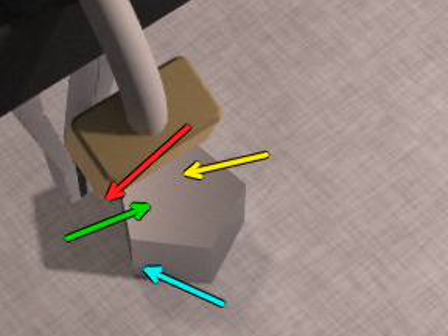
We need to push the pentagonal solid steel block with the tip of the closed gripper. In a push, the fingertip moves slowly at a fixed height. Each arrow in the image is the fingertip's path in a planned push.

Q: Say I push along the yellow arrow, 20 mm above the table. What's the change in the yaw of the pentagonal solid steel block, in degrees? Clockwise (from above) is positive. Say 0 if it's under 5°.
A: -19
